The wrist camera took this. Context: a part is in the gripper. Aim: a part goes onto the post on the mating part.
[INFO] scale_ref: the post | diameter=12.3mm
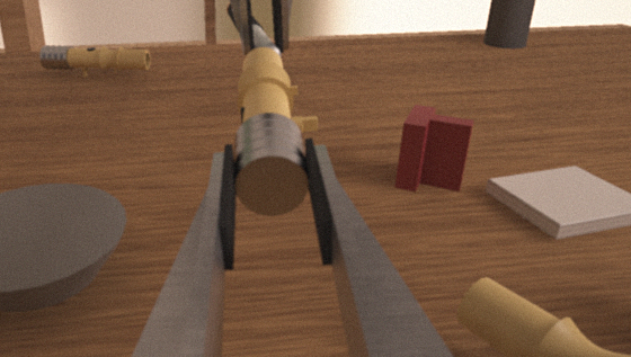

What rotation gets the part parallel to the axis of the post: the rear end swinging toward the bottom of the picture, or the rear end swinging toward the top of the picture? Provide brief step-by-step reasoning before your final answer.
Leading end at [262, 65]
50 mm back along its center line: [266, 112]
If it were straight, that would be at [282, 98]
The difference has a component of 13.7 px toward the bottom of the picture
At about 2.52 px/mm, that's 13.7 / 2.52 = 5.4 mm
Its rear end leans asin(5.4 / 50) = 6° that way, so its leading end points toward the top of the picture
=> up

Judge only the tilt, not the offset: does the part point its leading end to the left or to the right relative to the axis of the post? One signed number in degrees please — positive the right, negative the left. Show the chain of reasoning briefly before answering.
Leading end at [262, 65]
50 mm back along its center line: [266, 112]
If it were straight, that would be at [282, 98]
The difference has a component of 15.2 px to the left
At about 2.63 px/mm, that's 15.2 / 2.63 = 5.8 mm
Its rear end leans asin(5.8 / 50) = 7° that way, so its leading end points to the right
=> 7

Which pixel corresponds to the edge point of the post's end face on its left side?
[260, 59]

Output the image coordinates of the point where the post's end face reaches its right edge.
[278, 58]

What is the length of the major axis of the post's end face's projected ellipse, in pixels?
18

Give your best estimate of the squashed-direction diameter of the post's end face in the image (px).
17

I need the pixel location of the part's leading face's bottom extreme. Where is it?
[261, 83]

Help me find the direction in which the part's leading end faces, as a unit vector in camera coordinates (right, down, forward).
[0.05, -0.48, 0.88]

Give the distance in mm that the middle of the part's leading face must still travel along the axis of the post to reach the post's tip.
16.7 mm

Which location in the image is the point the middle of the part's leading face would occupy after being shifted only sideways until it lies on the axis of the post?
[275, 67]

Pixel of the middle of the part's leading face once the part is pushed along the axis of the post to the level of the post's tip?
[257, 57]
